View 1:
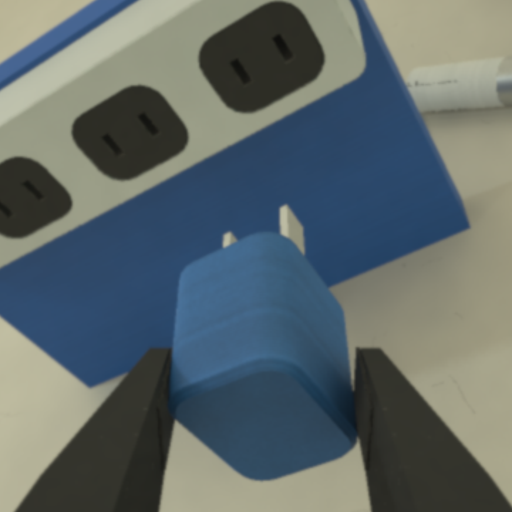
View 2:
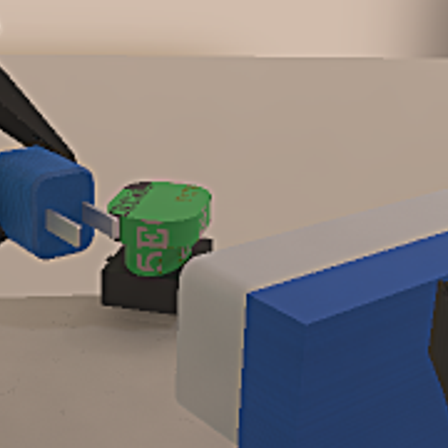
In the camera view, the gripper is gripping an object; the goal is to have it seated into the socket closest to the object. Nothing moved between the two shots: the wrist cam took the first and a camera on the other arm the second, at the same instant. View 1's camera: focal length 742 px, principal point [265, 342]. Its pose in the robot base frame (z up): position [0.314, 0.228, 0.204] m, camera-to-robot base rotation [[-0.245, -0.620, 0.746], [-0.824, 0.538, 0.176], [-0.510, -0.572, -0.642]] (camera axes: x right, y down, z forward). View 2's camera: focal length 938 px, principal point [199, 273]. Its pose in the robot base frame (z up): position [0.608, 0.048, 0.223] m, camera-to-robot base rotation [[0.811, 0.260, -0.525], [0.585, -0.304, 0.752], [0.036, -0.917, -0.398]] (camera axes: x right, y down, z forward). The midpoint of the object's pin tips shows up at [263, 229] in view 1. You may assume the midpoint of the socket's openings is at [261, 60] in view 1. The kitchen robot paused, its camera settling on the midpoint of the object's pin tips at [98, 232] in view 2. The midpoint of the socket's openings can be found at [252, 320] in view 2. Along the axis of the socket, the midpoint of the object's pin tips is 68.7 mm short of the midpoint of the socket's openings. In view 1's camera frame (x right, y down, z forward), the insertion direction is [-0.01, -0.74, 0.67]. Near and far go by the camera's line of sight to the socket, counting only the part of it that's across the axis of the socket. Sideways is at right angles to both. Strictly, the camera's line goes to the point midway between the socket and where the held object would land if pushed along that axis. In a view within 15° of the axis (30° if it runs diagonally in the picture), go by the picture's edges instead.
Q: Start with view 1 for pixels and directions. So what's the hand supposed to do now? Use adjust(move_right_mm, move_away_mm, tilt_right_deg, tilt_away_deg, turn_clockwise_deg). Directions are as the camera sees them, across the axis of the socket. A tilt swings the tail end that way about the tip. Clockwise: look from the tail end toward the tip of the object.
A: adjust(0.2, 0.4, 0, 0, 0)

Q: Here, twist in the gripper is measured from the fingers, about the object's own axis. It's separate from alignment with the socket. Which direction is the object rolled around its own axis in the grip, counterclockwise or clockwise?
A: Counterclockwise
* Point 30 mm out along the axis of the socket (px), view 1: [262, 123]
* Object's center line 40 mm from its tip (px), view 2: [31, 195]
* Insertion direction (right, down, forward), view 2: [0.62, 0.33, -0.71]
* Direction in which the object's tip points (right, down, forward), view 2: [0.62, 0.33, -0.71]
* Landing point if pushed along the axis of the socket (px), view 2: [252, 318]
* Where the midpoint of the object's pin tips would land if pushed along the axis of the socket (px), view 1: [260, 59]

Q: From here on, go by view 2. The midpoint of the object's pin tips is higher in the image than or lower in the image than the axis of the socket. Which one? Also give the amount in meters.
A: Higher, 0.0004 m
